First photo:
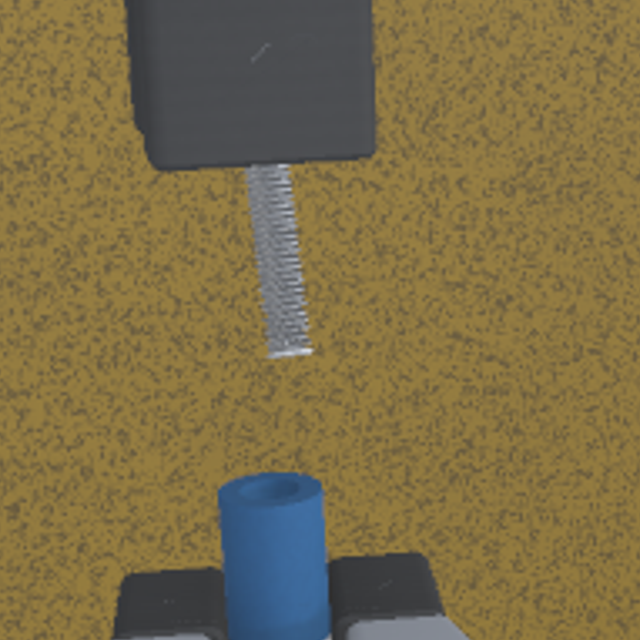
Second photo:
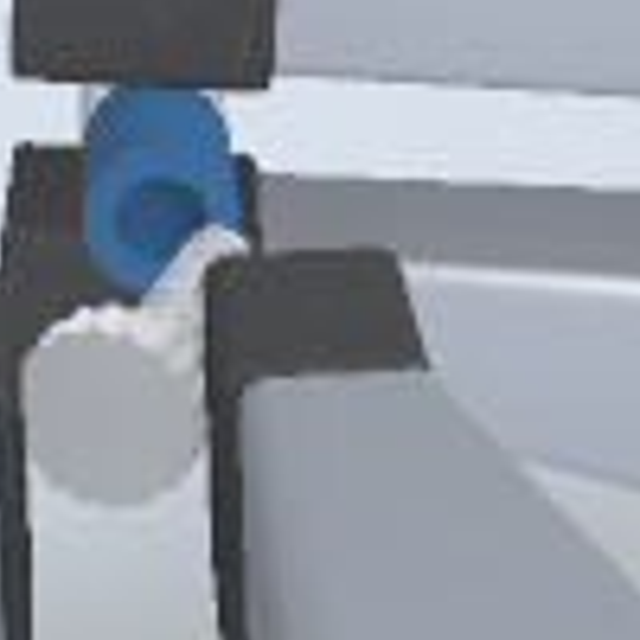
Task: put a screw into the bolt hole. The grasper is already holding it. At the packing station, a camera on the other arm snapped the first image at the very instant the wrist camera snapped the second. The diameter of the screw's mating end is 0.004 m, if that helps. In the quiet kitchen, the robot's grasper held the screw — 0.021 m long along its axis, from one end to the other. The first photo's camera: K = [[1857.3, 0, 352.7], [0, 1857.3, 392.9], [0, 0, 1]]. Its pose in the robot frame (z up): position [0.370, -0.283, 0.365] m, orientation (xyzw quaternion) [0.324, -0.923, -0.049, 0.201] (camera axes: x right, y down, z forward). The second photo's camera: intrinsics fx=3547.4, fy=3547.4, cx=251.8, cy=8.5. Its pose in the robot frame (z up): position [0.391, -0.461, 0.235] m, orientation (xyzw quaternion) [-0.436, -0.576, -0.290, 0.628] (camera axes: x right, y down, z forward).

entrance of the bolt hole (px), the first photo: (269, 489)
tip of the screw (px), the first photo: (290, 355)
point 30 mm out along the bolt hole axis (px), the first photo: (246, 140)
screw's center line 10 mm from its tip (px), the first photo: (275, 235)
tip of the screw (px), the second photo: (219, 260)
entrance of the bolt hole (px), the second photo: (161, 221)
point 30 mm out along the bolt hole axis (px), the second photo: (177, 430)
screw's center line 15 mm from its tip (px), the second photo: (137, 373)
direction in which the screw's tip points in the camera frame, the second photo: [0.26, -0.31, 0.91]
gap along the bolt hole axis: 12.4 mm
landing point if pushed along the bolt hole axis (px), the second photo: (210, 183)
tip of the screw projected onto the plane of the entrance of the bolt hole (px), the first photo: (299, 497)
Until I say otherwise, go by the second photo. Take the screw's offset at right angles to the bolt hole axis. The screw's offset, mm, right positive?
3.0 mm
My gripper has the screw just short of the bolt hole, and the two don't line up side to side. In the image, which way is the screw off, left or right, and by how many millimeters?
Right, 3.0 mm
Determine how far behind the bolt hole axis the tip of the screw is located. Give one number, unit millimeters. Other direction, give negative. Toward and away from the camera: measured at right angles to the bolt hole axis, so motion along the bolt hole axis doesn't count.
-2.0
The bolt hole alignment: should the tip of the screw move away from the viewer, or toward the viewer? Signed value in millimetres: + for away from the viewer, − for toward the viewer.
2.0
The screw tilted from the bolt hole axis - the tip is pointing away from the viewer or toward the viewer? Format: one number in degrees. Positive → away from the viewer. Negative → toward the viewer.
-0.5
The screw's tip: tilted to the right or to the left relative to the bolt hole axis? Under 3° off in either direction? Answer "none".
right
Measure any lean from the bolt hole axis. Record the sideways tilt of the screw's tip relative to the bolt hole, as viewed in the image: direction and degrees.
Right, 18.2°
